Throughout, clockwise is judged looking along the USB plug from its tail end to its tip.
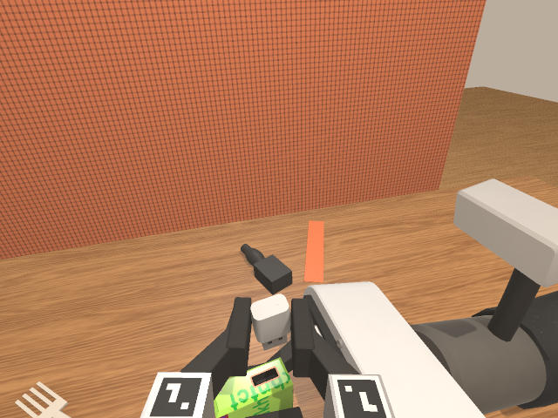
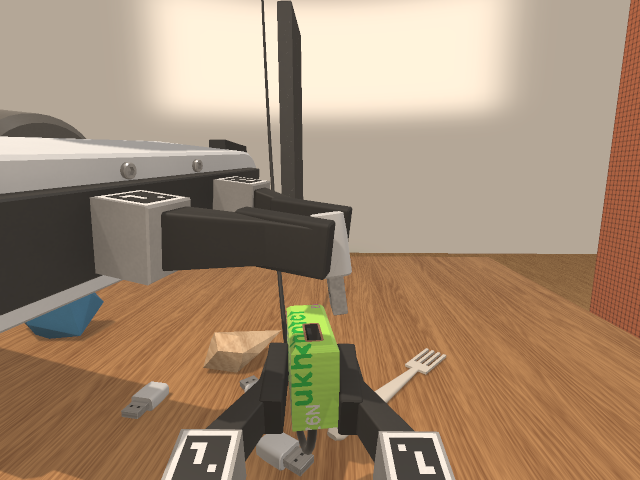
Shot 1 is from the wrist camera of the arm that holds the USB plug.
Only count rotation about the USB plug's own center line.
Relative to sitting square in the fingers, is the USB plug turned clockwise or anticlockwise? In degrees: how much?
20° anticlockwise
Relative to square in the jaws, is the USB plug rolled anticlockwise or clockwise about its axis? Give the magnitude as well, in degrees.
20° anticlockwise
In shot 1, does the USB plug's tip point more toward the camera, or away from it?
away
